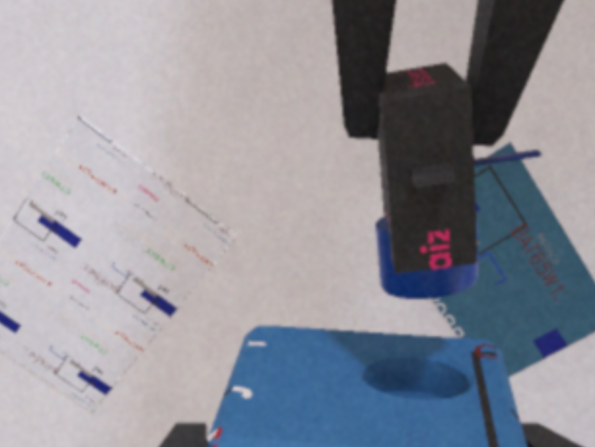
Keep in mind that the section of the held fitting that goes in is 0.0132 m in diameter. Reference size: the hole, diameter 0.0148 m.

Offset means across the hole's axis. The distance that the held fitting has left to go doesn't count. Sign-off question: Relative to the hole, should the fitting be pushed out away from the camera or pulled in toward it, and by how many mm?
In toward the camera, 4 mm
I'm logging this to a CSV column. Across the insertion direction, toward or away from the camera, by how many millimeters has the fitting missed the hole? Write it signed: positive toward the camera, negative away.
-4
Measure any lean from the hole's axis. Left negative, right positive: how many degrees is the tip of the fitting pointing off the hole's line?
10°
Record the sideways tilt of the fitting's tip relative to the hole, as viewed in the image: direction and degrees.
Right, 10°
